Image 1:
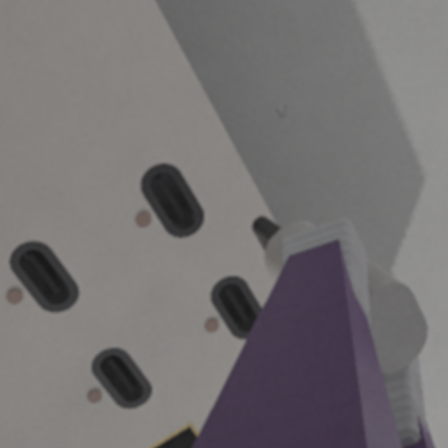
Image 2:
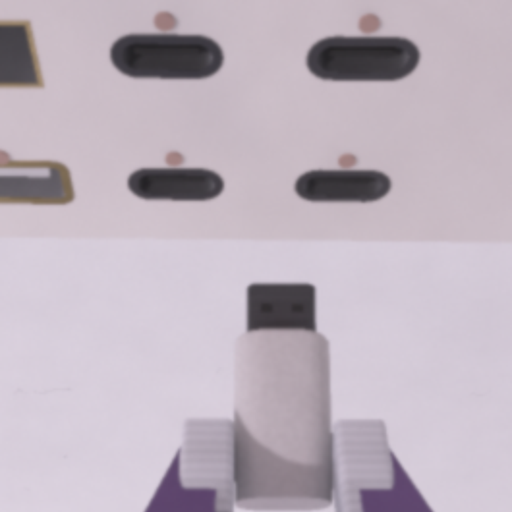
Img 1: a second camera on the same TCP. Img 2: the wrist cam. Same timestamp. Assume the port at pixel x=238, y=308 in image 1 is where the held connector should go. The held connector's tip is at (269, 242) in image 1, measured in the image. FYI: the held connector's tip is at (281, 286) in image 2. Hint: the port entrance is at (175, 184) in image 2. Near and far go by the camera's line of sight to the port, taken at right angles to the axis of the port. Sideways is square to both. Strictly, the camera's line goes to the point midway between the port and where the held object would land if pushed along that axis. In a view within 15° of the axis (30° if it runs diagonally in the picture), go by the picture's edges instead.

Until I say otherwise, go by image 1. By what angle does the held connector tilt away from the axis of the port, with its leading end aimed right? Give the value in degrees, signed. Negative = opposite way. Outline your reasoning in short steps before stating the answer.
Leading end at (269, 242)
20 mm back along its center line: (357, 304)
If it were straight, that would be at (328, 324)
The difference has a component of 35.3 px right
At about 9.17 px/mm, that's 35.3 / 9.17 = 3.8 mm
Its back end leans asin(3.8 / 20) = 11° that way, so its leading end points left
=> -11

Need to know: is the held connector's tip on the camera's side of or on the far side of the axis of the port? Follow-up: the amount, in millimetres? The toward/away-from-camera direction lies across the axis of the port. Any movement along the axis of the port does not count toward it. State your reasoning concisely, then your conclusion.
Image 1: leading end at (269, 242), port at (238, 308)
Image 2: leading end at (281, 286), port at (175, 184)
Let g be the gap along the axis, d the offset away from image 1's camera, and s the offset to the right in image 1
s ≈ 8.1 mm
In image 1 it looks -5.1 mm out along the axis: 0.58 g + 0.81 d - 0.04 s = -5.1
In image 2 it looks 13.1 mm across the axis (right is positive): -0.99 d + 0.11 s = 13.1
Solving: g = 9.0 mm, d = -12.3 mm
=> camera's side, 12.3 mm
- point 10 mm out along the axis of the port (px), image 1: (261, 346)
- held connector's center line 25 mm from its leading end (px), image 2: (283, 490)
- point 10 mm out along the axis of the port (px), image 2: (172, 253)
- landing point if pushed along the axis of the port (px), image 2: (279, 227)
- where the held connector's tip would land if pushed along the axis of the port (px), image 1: (248, 211)

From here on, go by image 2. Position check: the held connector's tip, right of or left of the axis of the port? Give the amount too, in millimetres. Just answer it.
right, 12.6 mm

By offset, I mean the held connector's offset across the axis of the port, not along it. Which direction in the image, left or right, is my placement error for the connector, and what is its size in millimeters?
Right, 12.6 mm
